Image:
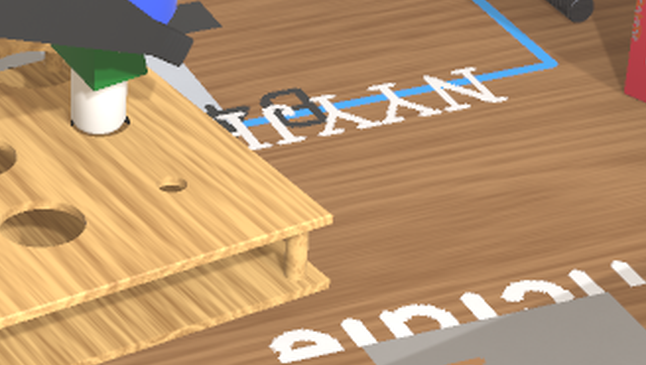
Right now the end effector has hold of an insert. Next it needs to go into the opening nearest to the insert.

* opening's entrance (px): (100, 122)
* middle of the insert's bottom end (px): (98, 119)
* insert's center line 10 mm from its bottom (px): (98, 84)
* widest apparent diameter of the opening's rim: 59 px
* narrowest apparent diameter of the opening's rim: 29 px
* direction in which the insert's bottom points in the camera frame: [0.04, 0.75, 0.67]
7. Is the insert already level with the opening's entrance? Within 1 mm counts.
yes
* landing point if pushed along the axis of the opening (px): (98, 122)
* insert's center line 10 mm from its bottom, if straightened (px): (98, 81)
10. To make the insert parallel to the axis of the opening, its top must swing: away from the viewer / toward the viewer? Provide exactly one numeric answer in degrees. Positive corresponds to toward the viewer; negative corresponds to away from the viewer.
-7
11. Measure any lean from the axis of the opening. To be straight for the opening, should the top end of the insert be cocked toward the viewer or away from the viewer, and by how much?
Away from the viewer, 7°
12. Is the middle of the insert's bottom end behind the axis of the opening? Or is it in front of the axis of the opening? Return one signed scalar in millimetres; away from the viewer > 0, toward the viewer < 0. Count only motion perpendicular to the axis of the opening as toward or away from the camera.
0
